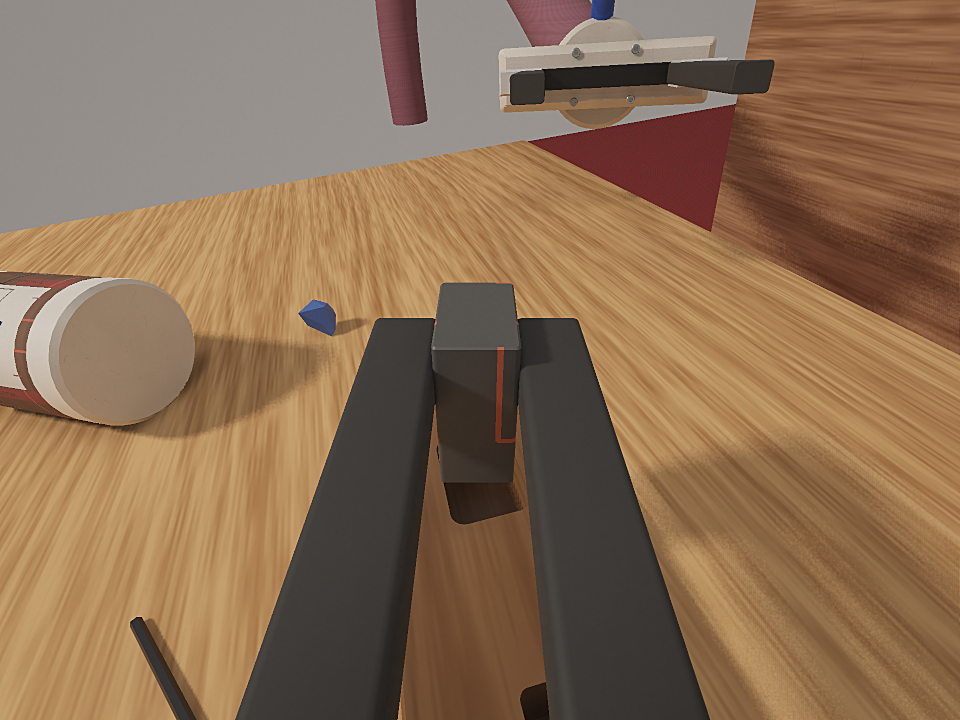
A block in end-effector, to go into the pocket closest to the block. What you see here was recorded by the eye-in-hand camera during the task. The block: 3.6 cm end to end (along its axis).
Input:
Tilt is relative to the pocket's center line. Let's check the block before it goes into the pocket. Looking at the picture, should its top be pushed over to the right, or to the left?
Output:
Left
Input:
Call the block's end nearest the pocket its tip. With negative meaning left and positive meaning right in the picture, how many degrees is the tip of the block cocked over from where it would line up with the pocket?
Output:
-5.7°
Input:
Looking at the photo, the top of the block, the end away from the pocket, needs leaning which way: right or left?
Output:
left
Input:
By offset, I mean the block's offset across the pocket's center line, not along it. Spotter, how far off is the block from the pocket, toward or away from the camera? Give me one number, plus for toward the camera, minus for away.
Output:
+13 mm
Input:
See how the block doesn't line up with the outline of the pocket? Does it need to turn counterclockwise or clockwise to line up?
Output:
counterclockwise
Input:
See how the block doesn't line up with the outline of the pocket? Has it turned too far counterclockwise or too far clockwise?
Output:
clockwise
